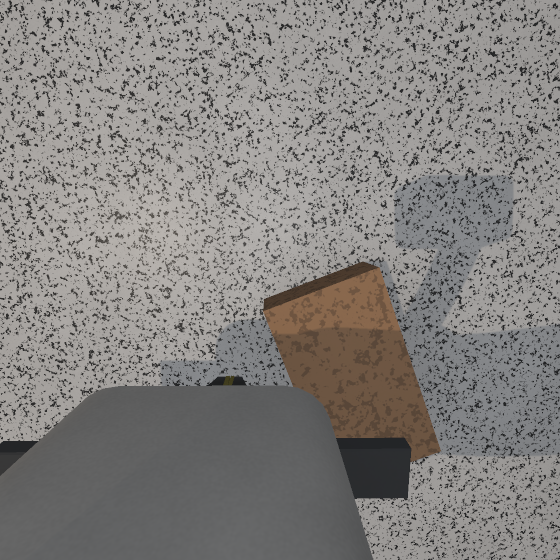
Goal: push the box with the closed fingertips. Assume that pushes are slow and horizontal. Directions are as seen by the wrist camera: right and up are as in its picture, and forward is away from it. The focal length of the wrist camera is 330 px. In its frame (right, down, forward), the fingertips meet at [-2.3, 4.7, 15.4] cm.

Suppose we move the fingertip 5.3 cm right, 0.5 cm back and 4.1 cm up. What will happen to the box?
It slides, and turns clockwise by about 45° (seen from above).

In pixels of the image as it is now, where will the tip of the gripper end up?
[346, 292]

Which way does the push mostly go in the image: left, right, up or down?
right

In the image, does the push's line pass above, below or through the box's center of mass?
Above it
